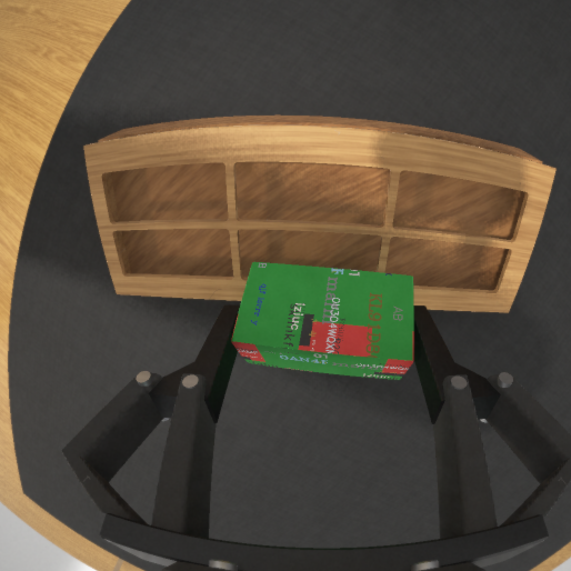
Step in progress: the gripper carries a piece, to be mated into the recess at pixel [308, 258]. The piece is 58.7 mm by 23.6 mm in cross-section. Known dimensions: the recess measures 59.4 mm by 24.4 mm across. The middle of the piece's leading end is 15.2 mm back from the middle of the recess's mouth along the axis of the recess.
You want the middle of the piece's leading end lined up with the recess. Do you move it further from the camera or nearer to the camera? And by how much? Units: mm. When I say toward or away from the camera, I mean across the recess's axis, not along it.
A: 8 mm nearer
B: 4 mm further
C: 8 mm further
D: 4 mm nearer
D
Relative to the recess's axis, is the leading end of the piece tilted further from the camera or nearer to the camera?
nearer
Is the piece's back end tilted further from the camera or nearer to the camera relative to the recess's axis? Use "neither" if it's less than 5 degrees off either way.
further
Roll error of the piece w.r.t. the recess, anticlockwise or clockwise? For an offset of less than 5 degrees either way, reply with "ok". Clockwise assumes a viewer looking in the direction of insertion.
ok
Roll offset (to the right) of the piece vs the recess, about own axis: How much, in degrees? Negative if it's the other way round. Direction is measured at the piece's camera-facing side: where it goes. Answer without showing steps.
-3
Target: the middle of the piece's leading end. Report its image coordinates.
(331, 285)
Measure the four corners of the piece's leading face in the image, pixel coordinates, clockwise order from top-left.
(251, 261), (414, 275), (402, 306), (263, 293)
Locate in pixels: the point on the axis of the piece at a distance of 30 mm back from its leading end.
(321, 360)
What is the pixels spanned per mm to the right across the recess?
2.4
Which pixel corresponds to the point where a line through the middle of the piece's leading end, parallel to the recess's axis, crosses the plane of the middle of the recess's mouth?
(331, 266)
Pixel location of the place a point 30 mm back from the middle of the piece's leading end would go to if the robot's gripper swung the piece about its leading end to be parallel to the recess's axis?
(333, 337)
